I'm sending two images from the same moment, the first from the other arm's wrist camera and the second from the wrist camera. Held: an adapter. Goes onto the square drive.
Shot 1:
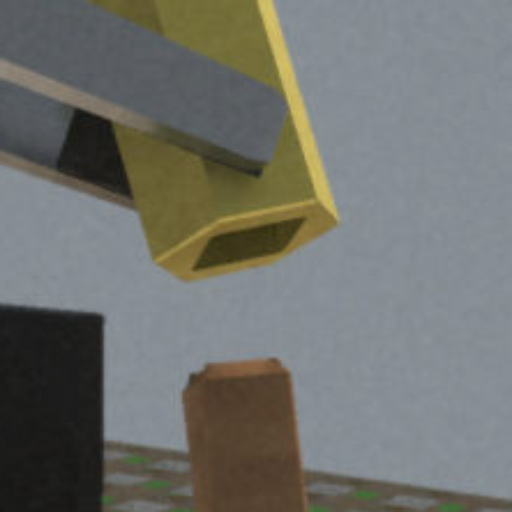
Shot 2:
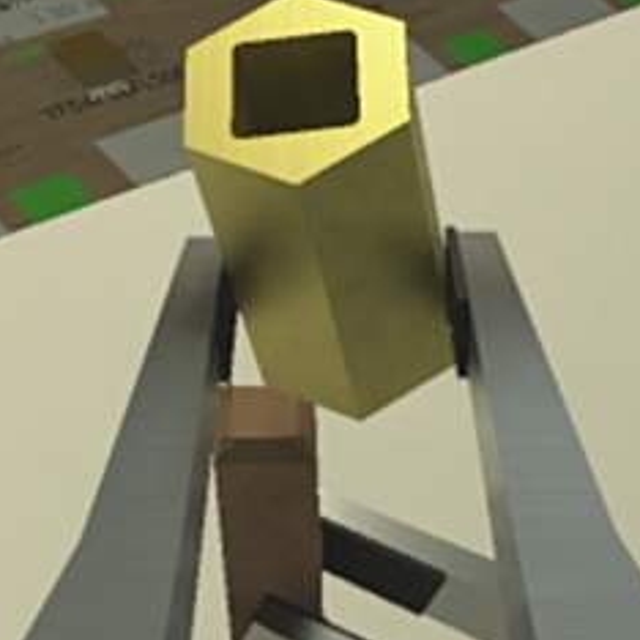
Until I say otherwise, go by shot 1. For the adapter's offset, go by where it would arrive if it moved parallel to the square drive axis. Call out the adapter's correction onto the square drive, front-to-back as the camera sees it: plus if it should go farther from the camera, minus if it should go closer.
+8.3 mm
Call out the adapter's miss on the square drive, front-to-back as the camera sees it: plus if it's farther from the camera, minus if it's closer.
-8.3 mm
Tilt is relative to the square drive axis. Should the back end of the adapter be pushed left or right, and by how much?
Right, 10°
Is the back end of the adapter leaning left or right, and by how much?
Left, 10°
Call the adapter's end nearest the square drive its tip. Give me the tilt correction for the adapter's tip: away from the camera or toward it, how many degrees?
Away from the camera, 5°
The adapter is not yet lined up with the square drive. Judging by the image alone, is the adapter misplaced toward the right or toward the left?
Toward the right
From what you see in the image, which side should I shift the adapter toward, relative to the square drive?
The left
